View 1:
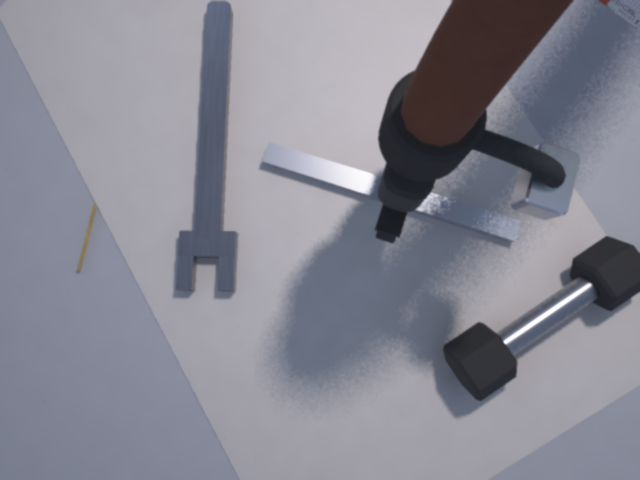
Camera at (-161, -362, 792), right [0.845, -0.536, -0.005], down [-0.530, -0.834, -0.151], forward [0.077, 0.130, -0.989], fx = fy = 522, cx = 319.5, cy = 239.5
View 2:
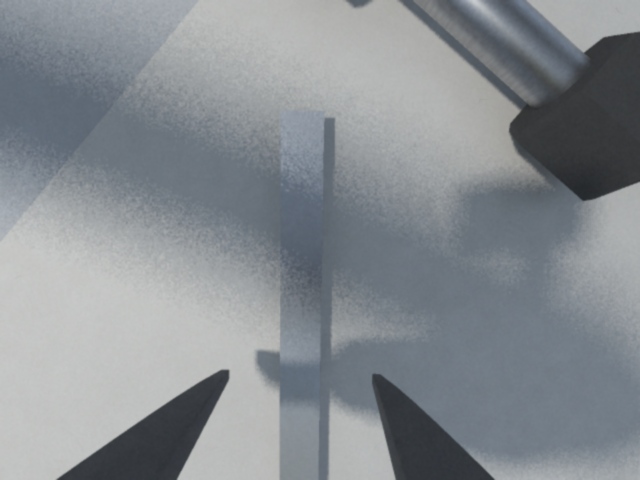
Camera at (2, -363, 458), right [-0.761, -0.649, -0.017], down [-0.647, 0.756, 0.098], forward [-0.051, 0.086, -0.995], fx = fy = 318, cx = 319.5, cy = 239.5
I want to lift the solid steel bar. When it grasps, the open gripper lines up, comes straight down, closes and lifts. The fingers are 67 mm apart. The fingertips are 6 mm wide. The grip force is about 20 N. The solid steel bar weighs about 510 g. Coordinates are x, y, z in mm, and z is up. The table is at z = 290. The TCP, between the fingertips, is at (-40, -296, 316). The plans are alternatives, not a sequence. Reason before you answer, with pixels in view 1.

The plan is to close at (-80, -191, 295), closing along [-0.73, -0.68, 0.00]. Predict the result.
Open fingertips: (290, 160) and (307, 98)
Their height above the table: 5 mm
Way in: a finger hits the solid steel bar at (287, 157).
Answer: A finger hits the solid steel bar on the way in.

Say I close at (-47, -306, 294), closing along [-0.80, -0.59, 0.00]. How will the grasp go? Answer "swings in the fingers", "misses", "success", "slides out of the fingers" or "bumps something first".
Open fingertips: (379, 237) and (402, 175)
Their height above the table: 4 mm
Way in: clear.
The fingers overlap it by 8 mm from their tips.
Width at the pads: 20 mm
Once gripped, the pads press on it head-on.
Weight: about 510 g
Center of mass: (389, 192), 6 mm horizontally from the middle of where it's gripped
The pads can hold that.
Answer: success

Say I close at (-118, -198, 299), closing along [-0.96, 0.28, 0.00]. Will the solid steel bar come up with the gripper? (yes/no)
Open fingertips: (236, 161) and (302, 143)
Their height above the table: 9 mm
Way in: clear.
The fingers overlap it by 4 mm from their tips.
They meet a corner or a slope.
That's too steep for friction to hold.
Answer: no

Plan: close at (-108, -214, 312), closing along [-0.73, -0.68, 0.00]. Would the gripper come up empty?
Open fingertips: (277, 189) and (295, 124)
Their height above the table: 22 mm
Way in: clear.
Between the pads: nothing. They close 10 mm short of it.
Answer: Yes.
